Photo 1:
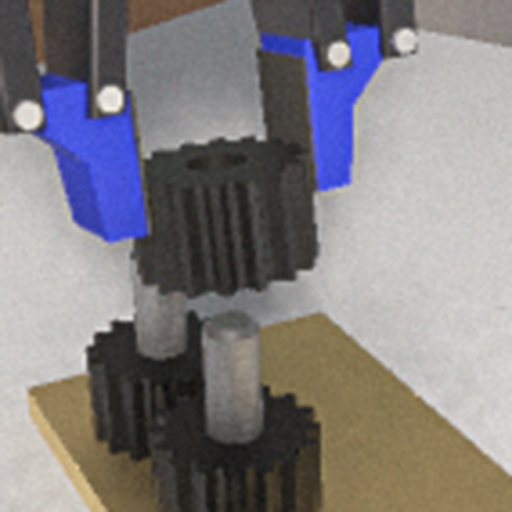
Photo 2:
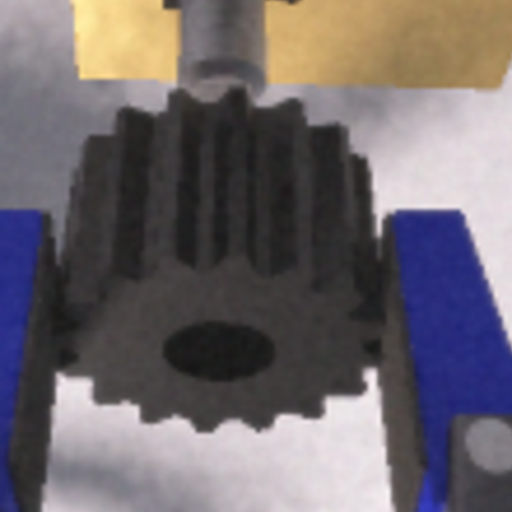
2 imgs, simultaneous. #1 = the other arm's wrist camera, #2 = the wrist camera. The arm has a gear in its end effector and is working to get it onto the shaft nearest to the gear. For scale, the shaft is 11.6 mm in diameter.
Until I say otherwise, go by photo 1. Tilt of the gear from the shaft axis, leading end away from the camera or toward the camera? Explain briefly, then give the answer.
Leading end at (228, 264)
20 mm back along its center line: (216, 166)
If it were straight, that would be at (224, 169)
The difference has a component of 4.5 px away from the camera
At about 1.99 px/mm, that's 4.5 / 1.99 = 2.3 mm
Its back end leans asin(2.3 / 20) = 7° that way, so its leading end points toward the camera
Answer: Toward

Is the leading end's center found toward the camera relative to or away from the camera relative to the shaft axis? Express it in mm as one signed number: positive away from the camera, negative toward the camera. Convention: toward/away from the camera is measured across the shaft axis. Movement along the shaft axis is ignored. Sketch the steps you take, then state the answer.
Photo 1: leading end at (228, 264), shaft at (230, 320)
Photo 2: leading end at (222, 185), shaft at (222, 94)
Let g be the gap along the axis, d the offset away from photo 1's camera, and s the offset to the right in photo 1
s ≈ 0.1 mm
In photo 1 it looks 10.9 mm out along the axis: 0.88 g + 0.48 d = 10.9
In photo 2 it looks 10.5 mm out along the axis: 0.84 g - 0.48 d + 0.24 s = 10.5
Solving: g = 12.4 mm, d = -0.1 mm
Answer: -0.1
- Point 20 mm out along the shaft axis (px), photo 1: (226, 229)
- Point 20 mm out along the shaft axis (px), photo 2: (222, 244)
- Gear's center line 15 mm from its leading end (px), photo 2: (220, 300)
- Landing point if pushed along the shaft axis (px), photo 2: (222, 95)
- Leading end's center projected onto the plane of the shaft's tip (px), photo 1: (231, 320)
